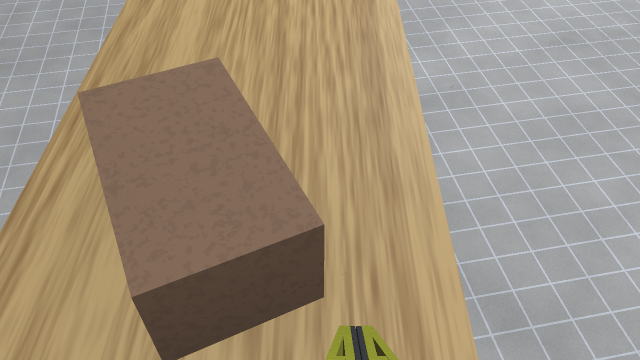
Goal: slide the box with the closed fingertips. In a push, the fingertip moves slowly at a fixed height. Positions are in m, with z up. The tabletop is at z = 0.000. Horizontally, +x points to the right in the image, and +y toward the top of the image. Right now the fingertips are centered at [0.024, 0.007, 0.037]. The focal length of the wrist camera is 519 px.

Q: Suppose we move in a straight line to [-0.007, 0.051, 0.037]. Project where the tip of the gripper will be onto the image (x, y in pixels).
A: [266, 233]

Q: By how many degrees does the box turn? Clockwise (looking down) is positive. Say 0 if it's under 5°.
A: 0
